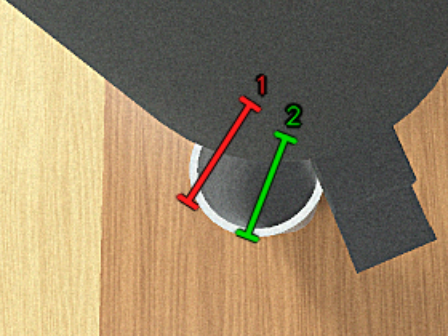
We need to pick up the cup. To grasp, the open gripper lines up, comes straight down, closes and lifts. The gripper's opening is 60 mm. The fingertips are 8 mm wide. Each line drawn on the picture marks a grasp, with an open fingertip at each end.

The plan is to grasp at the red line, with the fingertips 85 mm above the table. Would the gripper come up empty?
Yes
